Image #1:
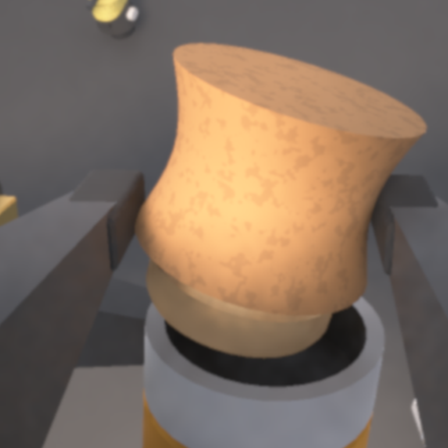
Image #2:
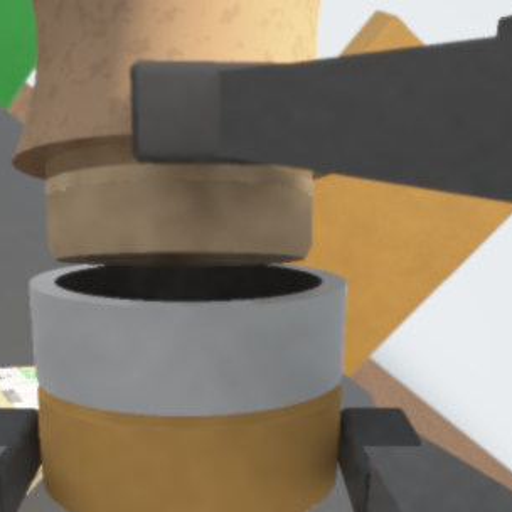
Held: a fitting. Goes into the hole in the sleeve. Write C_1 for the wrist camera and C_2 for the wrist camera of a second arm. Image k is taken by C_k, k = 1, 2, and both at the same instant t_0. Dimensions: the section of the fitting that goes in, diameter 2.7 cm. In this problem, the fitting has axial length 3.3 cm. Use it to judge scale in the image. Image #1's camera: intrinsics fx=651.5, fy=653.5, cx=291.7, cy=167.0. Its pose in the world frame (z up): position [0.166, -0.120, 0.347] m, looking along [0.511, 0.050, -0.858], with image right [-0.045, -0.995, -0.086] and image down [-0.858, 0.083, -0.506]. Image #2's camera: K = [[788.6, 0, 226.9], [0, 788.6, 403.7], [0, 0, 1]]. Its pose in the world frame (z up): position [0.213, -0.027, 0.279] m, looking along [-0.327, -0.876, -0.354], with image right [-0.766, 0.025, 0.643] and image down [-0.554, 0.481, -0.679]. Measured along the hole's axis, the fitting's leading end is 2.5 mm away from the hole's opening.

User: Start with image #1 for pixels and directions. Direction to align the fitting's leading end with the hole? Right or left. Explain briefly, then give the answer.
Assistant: Leading end at [237, 299], hole at [266, 320]
Gap along the axis ≈ 2.5 mm
Pushed straight in, it lands at [236, 314]
Its miss has a component of 31.0 px left
Scale that way ≈ 6.87 px/mm
Offset = 31.0 / 6.87 = 4.5 mm
=> right
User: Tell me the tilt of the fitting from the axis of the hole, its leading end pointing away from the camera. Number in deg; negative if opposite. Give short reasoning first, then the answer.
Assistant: If it were straight, the fitting would be seen about 58° from end-on
It's seen about 59° from end-on
Its rear end leans 59 - 58 = 1° away from the camera, so its leading end points toward the camera
=> -1
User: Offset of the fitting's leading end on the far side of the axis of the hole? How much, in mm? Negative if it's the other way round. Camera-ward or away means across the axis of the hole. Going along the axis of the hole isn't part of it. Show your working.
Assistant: Image #1: leading end at [237, 299], hole at [266, 320]
Image #2: leading end at [181, 260], hole at [189, 278]
Let g be the gap along the axis, d the offset away from image #1's camera, and s the offset to the right in image #1
s ≈ -4.5 mm
In image #1 it looks 2.5 mm out along the axis: 0.84 g + 0.55 d + 0.02 s = 2.5
In image #2 it looks -0.8 mm across the axis (right is positive): -1.0 d - 0.01 s = -0.8
Solving: g = 2.5 mm, d = 0.8 mm
=> 0.8
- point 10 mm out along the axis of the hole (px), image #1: [272, 258]
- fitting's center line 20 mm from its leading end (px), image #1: [275, 174]
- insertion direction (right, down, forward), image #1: [-0.10, 0.93, 0.34]
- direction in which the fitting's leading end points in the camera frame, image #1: [-0.28, 0.90, 0.32]
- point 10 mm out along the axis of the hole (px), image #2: [188, 184]
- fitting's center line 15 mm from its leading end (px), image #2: [179, 110]
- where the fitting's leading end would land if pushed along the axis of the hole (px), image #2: [181, 284]
